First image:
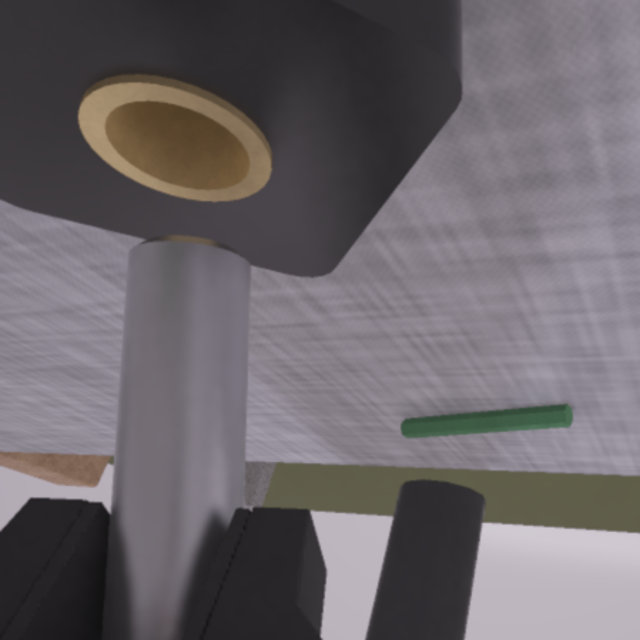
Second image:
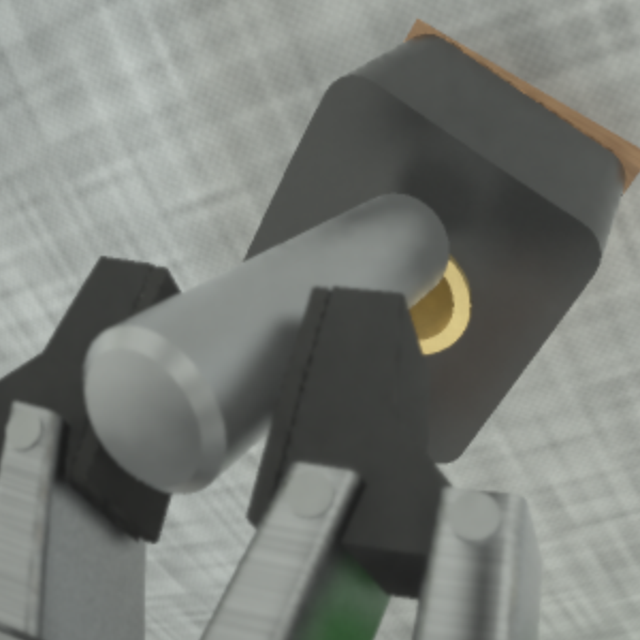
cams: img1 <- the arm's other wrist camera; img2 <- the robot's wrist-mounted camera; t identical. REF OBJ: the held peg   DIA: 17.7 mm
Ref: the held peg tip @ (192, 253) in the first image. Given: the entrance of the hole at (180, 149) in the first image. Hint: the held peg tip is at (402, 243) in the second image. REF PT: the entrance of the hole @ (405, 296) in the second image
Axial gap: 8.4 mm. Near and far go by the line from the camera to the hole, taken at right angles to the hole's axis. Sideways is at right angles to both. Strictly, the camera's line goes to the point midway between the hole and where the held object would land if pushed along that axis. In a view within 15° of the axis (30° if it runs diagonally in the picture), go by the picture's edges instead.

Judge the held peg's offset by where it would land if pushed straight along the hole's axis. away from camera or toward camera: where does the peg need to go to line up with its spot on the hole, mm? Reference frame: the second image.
away from camera, 14 mm

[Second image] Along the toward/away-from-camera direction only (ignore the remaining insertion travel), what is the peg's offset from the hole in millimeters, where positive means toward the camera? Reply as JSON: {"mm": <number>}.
{"mm": 14}

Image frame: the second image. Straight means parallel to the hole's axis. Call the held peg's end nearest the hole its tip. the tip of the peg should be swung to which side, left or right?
left

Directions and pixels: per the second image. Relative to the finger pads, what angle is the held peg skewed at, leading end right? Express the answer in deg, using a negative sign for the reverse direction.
5

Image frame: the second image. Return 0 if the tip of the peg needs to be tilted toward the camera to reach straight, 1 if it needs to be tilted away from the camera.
0

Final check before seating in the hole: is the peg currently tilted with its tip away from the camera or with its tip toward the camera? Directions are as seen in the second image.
It is tilted with its tip 7° away from the camera.
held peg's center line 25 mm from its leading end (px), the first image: (185, 404)
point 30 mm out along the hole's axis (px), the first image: (144, 338)
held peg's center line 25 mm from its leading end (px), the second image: (338, 286)
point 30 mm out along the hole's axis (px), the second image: (342, 384)
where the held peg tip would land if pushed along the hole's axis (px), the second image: (418, 224)
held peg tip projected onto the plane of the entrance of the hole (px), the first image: (200, 209)
